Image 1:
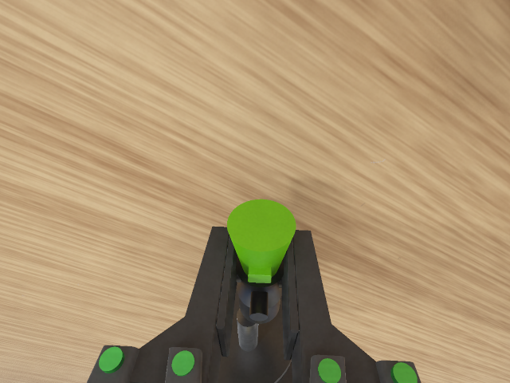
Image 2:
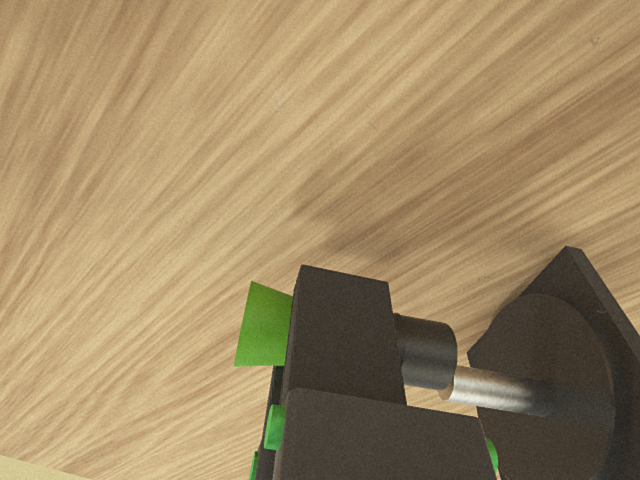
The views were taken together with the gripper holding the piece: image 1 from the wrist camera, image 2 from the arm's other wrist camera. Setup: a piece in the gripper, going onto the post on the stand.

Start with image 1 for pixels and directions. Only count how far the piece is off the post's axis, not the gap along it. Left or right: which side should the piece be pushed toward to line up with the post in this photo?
left
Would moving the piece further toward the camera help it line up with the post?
Yes
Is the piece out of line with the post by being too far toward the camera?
No
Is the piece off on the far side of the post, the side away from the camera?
Yes
